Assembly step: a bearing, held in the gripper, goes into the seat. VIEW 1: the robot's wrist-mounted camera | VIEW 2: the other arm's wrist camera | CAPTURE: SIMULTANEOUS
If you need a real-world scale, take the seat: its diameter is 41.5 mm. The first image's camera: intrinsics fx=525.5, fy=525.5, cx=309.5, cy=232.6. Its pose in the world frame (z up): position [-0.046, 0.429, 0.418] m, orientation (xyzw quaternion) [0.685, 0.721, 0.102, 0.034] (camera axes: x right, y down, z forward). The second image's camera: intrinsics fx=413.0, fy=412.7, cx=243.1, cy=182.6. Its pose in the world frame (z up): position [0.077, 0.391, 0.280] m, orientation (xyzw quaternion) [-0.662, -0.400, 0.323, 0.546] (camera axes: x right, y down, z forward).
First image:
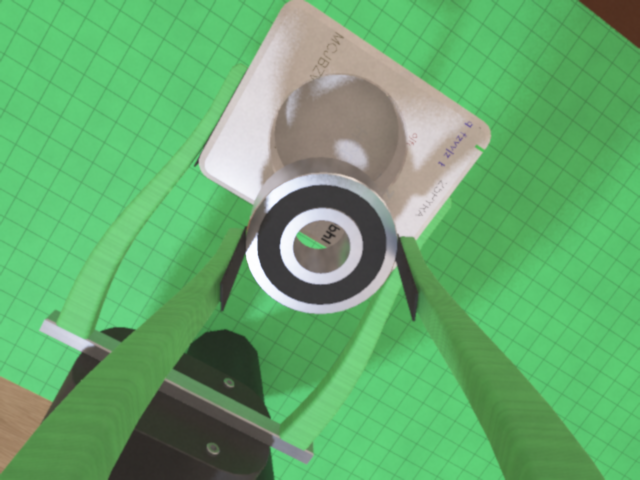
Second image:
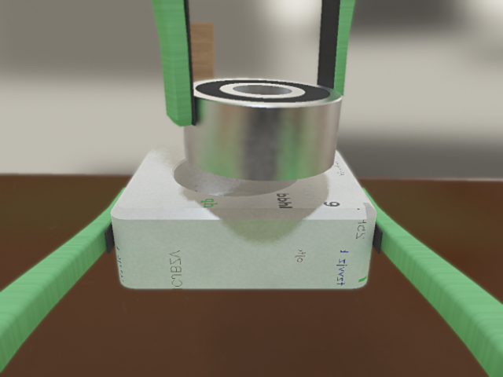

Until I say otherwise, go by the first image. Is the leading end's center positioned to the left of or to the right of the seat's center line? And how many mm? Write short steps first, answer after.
Leading end at [319, 224], seat at [337, 145]
Gap along the axis ≈ 12.7 mm
Pushed straight in, it lands at [319, 210]
Its miss has a component of 19.6 px to the left
Scale that way ≈ 3.22 px/mm
Offset = 19.6 / 3.22 = 6.1 mm
So: left, 6.1 mm
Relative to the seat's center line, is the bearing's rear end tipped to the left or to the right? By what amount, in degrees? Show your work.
Leading end at [319, 224]
10 mm back along its center line: [320, 237]
If it were straight, that would be at [319, 237]
The difference has a component of 1.5 px to the right
At about 3.6 px/mm, that's 1.5 / 3.6 = 0.4 mm
Its rear end leans asin(0.4 / 10) = 2° that way, so its leading end points to the left
So: right, 2°
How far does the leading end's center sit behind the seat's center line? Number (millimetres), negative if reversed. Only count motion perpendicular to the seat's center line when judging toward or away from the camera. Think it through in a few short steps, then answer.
The first image: leading end at [319, 224], seat at [337, 145]
The second image: leading end at [258, 153], seat at [236, 169]
Let g be the gap along the axis, d the offset away from the first image's camera, and s the offset to the right in the first image
s ≈ -6.1 mm
In the first image it looks 22.2 mm out along the axis: 0.2 g + 0.97 d + 0.09 s = 22.2
In the second image it looks 4.3 mm out along the axis: 0.93 g - 0.3 d + 0.2 s = 4.3
Solving: g = 12.7 mm, d = 20.8 mm
So: 20.8
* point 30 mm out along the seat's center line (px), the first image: [340, 170]
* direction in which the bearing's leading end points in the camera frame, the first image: [-0.02, -0.36, 0.93]
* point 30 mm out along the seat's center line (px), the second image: [235, 77]
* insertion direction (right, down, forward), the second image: [0.00, 0.92, 0.39]
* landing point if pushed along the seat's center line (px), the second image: [258, 195]
